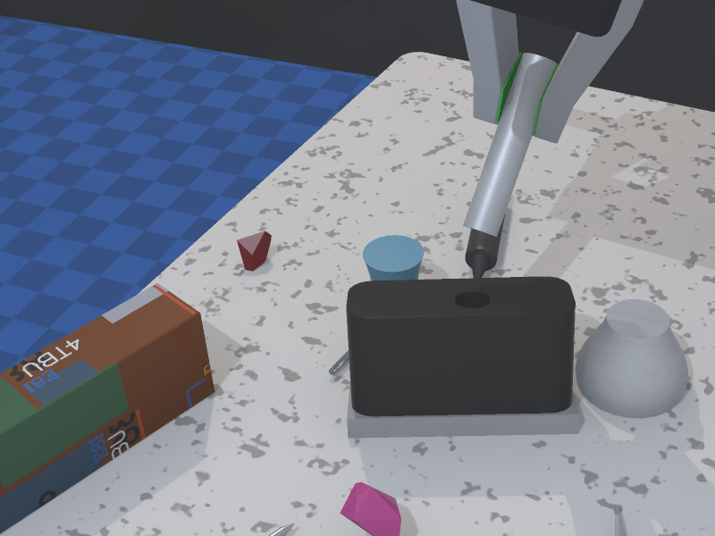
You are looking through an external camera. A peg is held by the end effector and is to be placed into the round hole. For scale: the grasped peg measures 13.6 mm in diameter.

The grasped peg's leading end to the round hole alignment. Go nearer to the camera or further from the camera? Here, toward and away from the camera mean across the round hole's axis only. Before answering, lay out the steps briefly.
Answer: Leading end at [479, 231], round hole at [472, 299]
Gap along the axis ≈ 21.6 mm
Pushed straight in, it lands at [480, 282]
Its miss has a component of 17.3 px further from the camera
Scale that way ≈ 1.12 px/mm
Offset = 17.3 / 1.12 = 15.4 mm
=> nearer
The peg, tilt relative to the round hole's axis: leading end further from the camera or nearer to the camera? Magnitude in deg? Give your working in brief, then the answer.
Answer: If it were straight, the peg would be seen about 68° from end-on
It's seen about 91° from end-on
Its tail end leans 91 - 68 = 23° further from the camera, so its leading end points nearer to the camera
=> nearer, 23°
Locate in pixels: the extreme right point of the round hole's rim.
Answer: [491, 299]
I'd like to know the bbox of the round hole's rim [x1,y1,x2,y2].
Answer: [453, 291, 491, 308]
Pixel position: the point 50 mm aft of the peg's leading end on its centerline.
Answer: [523, 106]
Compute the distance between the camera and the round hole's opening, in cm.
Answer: 42.9 cm
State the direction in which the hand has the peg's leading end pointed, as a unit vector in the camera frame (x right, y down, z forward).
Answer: [-0.33, 0.94, 0.05]
